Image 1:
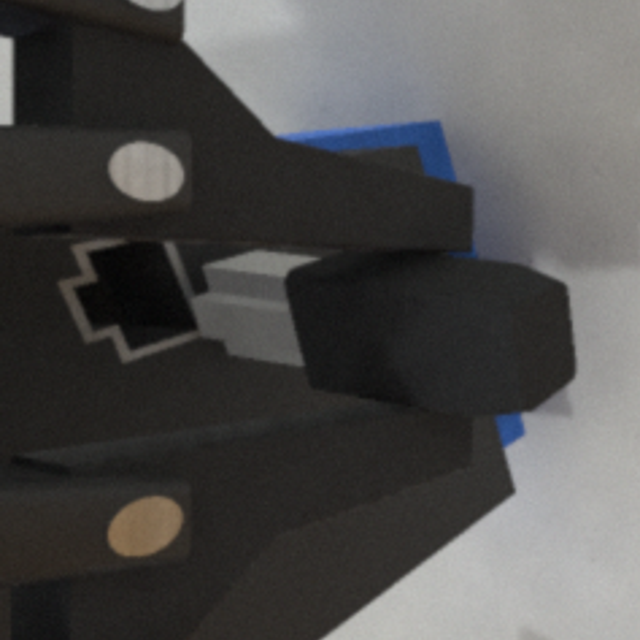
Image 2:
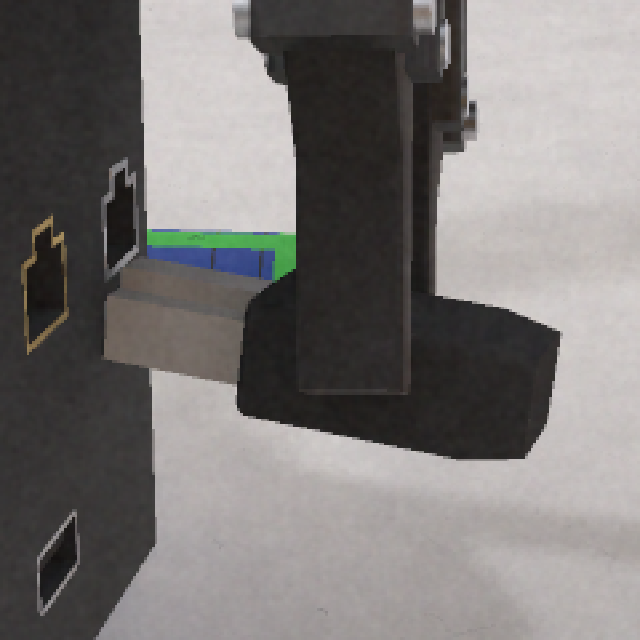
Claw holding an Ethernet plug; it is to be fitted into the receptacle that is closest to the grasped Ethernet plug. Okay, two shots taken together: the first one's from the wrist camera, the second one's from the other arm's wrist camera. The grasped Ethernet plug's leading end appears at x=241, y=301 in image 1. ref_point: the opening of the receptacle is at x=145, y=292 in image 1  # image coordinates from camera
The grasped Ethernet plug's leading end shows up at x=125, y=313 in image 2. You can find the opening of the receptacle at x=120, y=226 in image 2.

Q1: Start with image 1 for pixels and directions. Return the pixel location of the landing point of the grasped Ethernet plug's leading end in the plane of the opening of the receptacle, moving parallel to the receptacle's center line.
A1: x=235, y=301
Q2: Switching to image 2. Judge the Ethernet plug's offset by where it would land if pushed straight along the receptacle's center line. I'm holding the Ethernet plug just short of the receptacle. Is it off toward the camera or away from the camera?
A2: It's off toward the camera.
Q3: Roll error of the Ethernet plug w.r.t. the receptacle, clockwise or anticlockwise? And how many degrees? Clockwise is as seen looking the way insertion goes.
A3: 0°
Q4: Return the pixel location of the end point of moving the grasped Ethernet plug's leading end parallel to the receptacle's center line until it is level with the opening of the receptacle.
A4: x=113, y=312
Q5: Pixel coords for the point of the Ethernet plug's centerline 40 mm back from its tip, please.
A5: x=506, y=387
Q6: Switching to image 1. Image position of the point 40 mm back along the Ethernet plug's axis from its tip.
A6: x=519, y=341
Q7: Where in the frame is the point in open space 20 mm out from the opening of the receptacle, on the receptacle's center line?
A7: x=256, y=296
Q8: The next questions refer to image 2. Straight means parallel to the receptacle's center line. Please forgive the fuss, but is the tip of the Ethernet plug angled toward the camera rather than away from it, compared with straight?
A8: No
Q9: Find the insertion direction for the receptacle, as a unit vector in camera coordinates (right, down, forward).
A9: [-0.99, -0.05, 0.16]
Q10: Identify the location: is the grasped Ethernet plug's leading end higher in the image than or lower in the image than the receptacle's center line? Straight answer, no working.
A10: lower
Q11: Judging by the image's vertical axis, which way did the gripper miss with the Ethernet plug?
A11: Down
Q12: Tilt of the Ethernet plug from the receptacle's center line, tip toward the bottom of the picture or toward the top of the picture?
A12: up
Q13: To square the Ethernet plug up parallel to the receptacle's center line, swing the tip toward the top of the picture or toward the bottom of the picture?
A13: down
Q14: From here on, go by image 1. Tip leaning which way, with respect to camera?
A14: Toward the camera.
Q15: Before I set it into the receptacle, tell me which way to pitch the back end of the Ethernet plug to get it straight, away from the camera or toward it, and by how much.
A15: Toward the camera by 9°
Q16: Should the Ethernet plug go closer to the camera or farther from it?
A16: Closer
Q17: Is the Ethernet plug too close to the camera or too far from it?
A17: Too far
